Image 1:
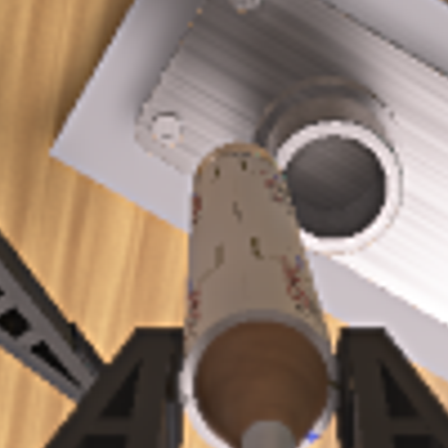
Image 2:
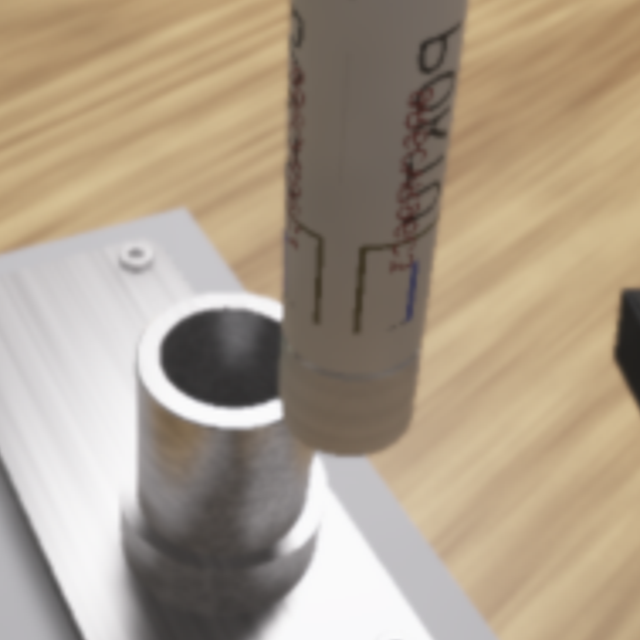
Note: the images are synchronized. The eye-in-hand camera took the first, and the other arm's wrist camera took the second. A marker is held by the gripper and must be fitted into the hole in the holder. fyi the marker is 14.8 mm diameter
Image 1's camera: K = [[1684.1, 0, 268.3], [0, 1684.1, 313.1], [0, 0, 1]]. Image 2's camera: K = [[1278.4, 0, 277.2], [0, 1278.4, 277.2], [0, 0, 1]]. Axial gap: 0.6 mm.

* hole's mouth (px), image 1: [334, 188]
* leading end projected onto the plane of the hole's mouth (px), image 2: [345, 414]
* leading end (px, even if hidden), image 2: [345, 410]
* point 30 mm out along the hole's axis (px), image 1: [343, 233]
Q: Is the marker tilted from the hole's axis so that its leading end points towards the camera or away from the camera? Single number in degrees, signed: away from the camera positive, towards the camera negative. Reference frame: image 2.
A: 2
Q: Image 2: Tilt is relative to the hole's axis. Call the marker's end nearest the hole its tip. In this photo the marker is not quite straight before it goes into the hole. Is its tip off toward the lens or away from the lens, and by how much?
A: Away from the lens, 2°
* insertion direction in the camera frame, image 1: [0.00, -0.29, 0.96]
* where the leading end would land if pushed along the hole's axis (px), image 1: [238, 186]
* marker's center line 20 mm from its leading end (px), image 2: [356, 278]
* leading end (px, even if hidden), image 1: [238, 187]
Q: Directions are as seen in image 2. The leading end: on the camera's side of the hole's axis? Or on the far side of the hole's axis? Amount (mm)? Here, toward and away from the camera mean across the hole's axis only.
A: 7.2 mm to the camera's side
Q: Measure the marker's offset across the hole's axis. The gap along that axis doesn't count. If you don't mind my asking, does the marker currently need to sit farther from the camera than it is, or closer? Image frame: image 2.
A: farther
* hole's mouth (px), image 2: [231, 355]
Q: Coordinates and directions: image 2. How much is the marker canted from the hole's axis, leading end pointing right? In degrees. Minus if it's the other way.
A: 3
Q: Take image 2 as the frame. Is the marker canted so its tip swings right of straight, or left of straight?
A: Right
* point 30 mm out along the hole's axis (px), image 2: [246, 141]
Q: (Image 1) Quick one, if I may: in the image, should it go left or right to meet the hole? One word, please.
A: right
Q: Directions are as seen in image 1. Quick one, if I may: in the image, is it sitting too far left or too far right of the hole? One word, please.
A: left
